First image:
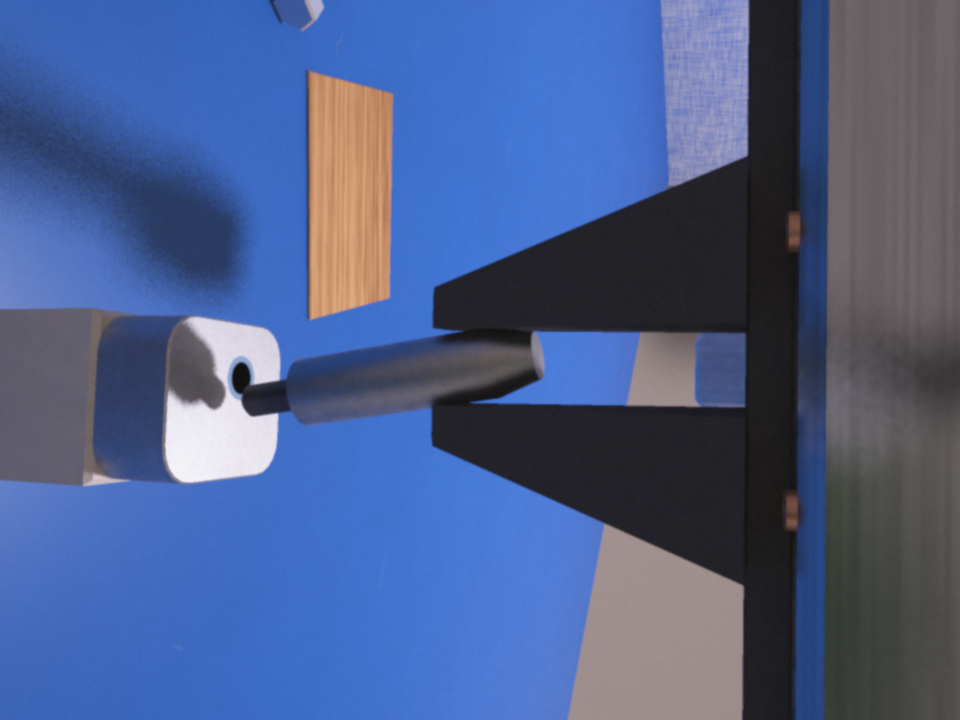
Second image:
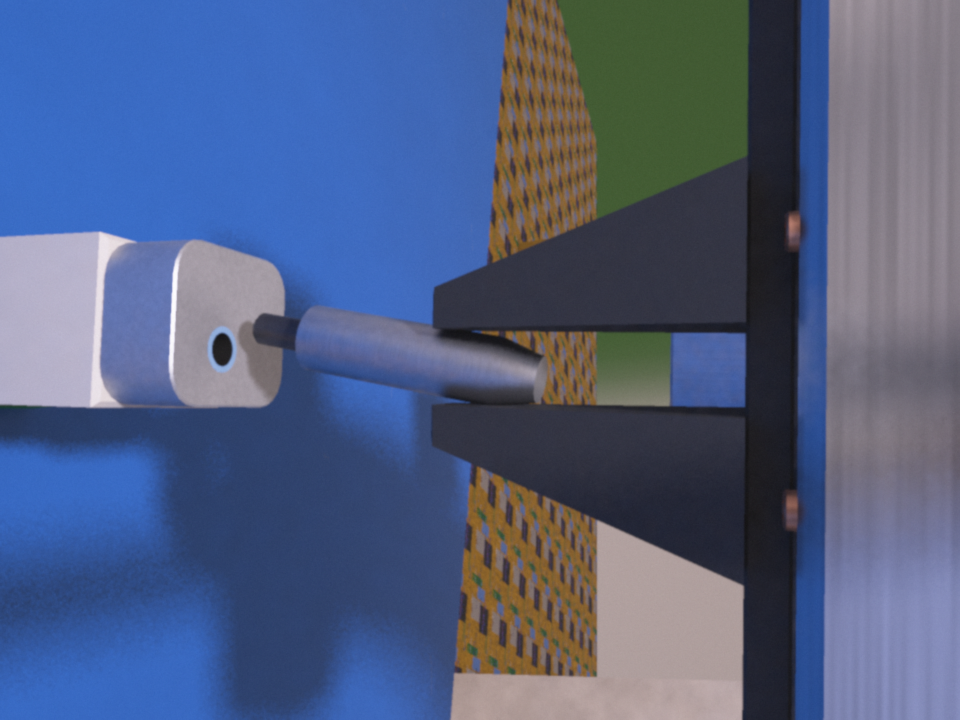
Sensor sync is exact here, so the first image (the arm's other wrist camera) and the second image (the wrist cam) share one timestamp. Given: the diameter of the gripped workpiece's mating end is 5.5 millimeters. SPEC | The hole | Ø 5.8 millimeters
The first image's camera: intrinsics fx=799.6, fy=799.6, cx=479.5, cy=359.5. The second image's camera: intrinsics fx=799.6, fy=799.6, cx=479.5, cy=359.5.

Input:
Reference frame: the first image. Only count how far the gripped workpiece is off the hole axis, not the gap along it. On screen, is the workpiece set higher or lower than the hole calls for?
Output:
lower

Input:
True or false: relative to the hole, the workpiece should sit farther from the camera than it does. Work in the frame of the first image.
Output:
True

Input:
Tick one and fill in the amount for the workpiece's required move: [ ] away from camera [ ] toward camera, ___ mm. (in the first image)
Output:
Away from camera, 4.1 mm

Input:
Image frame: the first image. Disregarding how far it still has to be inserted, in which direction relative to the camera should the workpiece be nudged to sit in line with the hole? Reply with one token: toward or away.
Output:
away

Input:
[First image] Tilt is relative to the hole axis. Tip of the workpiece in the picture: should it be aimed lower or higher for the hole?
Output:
higher

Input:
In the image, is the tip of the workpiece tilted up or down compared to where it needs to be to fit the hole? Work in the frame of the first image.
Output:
down
